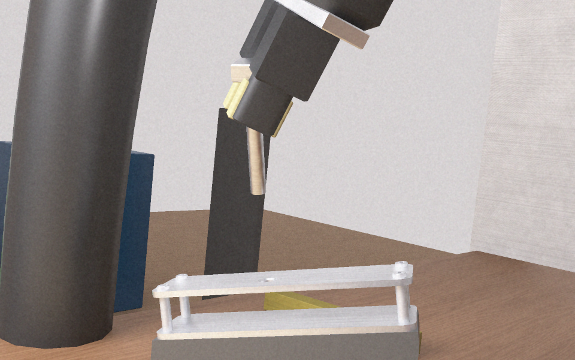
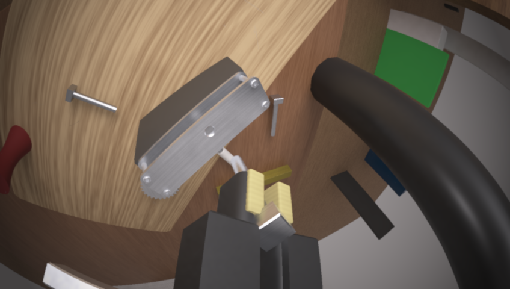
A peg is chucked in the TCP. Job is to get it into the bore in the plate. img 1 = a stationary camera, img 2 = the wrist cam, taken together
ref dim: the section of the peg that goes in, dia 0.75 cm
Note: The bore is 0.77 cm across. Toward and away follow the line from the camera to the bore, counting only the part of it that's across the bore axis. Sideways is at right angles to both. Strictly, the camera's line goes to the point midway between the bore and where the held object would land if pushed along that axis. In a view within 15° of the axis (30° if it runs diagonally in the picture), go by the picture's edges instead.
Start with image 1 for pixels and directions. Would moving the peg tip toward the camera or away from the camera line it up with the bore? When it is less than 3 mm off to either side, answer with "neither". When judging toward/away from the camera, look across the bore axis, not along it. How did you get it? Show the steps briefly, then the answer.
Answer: Image 1: tip at (258, 191), bore at (267, 279)
Image 2: tip at (236, 161), bore at (210, 131)
Let g be the gap along the axis, d the offset away from image 1's camera, and s the offset to the right in image 1
s ≈ 0.0 mm
In image 1 it looks 42.0 mm out along the axis: 0.98 g + 0.2 d = 42.0
In image 2 it looks 24.2 mm out along the axis: 0.57 g + 0.79 d + 0.22 s = 24.2
Solving: g = 42.9 mm, d = -0.3 mm
Final answer: neither
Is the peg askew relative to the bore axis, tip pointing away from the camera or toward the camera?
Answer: away
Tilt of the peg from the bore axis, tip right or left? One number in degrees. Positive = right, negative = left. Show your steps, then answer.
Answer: Tip at (258, 191)
50 mm back along its center line: (252, 89)
If it were straight, that would be at (247, 87)
The difference has a component of 4.0 px right
At about 2.16 px/mm, that's 4.0 / 2.16 = 1.9 mm
Its back end leans asin(1.9 / 50) = 2° that way, so its tip points left
Final answer: -2
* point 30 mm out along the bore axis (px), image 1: (261, 218)
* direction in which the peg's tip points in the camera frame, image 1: [0.04, 0.92, 0.39]
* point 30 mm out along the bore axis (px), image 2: (227, 150)
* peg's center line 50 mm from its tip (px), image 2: (261, 212)
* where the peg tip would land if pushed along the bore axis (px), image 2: (210, 131)
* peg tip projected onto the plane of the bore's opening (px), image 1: (267, 279)
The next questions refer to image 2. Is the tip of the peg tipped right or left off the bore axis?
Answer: right
